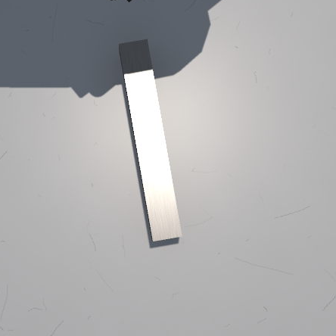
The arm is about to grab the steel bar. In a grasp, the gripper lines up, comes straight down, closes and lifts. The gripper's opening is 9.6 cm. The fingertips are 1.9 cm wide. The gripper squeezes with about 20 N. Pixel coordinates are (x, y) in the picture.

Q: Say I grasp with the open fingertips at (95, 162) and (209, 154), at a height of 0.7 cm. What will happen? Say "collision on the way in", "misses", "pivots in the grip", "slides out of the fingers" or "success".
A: success
